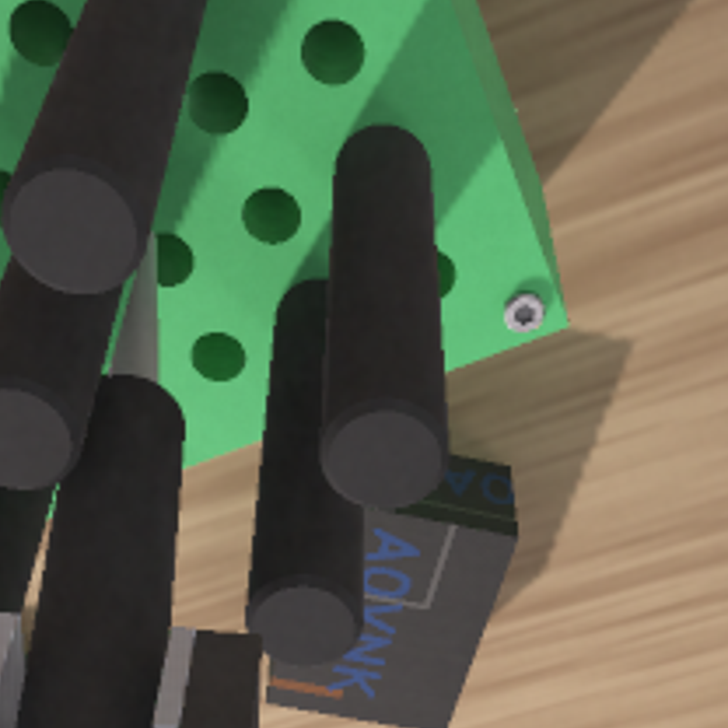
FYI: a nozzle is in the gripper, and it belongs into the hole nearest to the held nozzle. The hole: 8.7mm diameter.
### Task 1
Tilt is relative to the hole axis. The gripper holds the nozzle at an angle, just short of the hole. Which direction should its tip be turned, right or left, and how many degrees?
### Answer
Right, 3 degrees
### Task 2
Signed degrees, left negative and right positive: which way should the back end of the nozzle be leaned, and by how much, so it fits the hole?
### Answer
-3°
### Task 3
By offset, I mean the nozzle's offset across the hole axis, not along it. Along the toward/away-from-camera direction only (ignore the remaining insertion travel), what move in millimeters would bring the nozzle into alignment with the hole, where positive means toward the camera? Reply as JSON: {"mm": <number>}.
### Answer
{"mm": -4}
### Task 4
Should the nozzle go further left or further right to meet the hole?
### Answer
right
